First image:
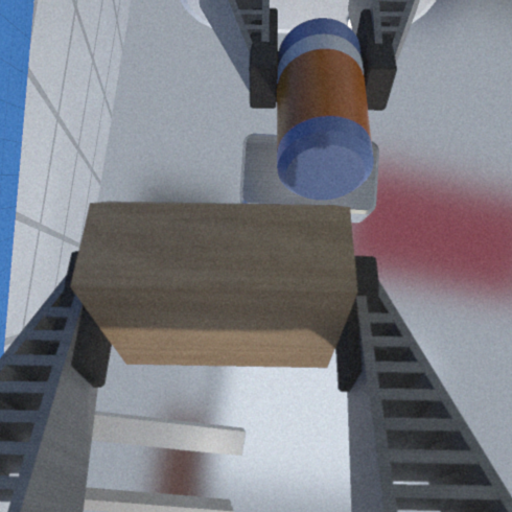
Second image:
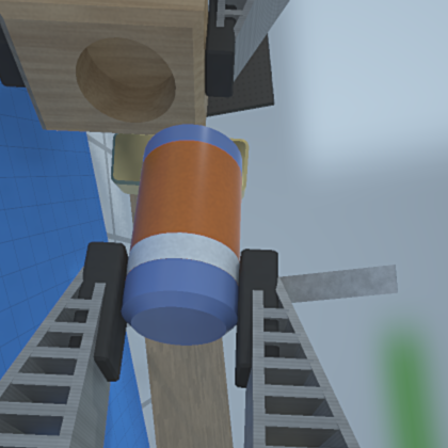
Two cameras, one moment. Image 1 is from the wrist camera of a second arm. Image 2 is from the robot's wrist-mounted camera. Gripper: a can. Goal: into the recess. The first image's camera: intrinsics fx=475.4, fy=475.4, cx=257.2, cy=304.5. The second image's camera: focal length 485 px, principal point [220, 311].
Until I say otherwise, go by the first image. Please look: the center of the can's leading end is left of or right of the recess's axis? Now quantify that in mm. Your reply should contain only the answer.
Right, 17.5 mm
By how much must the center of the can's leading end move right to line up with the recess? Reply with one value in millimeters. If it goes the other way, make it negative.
-17.5
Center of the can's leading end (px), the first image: [325, 174]
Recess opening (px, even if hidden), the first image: [244, 252]
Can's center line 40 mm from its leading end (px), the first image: [318, 58]
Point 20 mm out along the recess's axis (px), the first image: [247, 177]
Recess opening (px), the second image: [126, 84]
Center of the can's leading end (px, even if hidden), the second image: [193, 155]
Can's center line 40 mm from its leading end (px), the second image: [179, 318]
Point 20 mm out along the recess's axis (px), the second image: [114, 147]
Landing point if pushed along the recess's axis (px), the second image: [199, 90]
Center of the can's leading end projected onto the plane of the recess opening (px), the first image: [329, 252]
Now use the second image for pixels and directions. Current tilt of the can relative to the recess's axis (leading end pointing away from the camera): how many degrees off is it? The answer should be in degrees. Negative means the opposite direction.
0
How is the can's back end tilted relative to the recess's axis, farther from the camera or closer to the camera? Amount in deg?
0°
